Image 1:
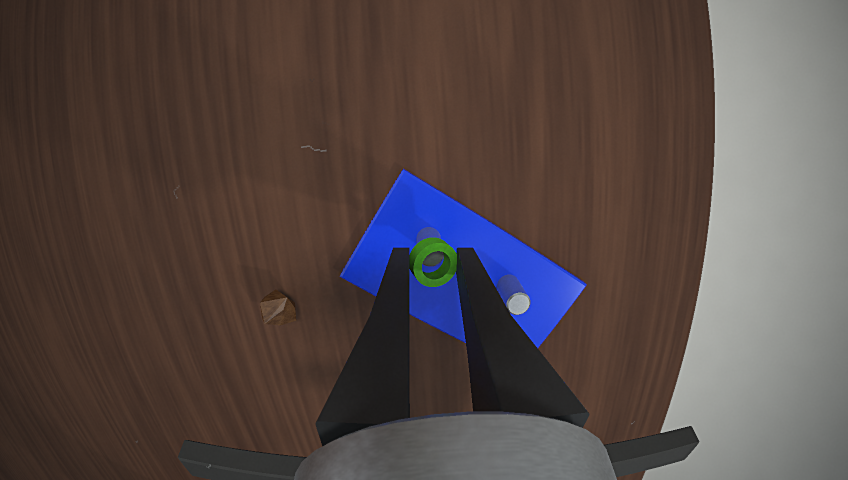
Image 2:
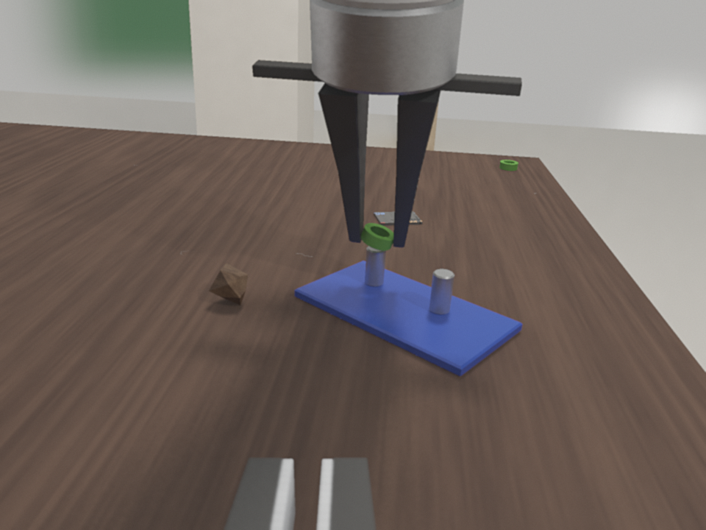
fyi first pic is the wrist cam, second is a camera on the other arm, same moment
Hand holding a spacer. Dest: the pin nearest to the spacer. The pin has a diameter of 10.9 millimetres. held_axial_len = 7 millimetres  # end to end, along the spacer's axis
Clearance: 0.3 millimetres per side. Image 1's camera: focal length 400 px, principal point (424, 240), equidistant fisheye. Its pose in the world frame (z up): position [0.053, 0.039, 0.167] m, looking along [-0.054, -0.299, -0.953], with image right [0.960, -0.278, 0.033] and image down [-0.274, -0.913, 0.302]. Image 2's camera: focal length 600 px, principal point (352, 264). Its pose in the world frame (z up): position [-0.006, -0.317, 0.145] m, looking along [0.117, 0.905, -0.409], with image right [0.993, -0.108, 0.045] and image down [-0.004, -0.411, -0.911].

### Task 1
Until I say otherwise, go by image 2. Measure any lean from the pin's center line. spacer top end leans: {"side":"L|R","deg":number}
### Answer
{"side":"R","deg":17}
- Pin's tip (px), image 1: (430, 254)
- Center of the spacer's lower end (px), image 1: (430, 258)
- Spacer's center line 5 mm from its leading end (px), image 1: (434, 263)
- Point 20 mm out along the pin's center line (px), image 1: (433, 273)
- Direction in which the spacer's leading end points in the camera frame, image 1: [-0.32, -0.32, 0.89]
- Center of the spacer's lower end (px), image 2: (375, 242)
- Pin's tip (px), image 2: (376, 247)
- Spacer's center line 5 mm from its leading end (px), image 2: (378, 234)
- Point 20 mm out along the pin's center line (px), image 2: (378, 213)
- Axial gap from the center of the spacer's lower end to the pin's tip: 4 mm
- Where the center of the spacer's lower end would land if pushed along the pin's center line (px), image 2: (375, 248)
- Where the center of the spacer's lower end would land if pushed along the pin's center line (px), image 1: (429, 255)
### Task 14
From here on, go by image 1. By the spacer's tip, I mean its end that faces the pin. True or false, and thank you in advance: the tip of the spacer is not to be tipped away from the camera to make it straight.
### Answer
False
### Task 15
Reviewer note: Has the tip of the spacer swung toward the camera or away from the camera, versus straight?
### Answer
The tip has swung 4° toward the camera.
